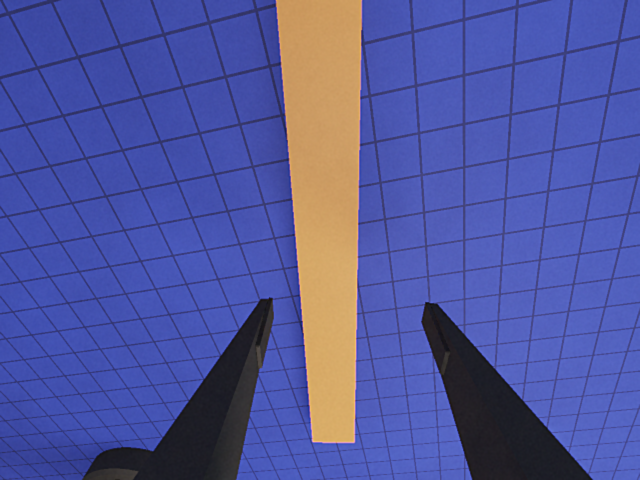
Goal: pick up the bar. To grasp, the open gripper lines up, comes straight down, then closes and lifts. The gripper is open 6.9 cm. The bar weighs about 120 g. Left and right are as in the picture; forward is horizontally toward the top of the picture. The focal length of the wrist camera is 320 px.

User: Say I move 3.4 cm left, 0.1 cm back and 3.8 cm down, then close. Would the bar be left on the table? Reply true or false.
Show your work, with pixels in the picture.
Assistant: Open fingertips: [226, 265] and [346, 268]
Their height above the table: 0.3 cm
Way in: a finger hits the bar at [348, 271].
Answer: true
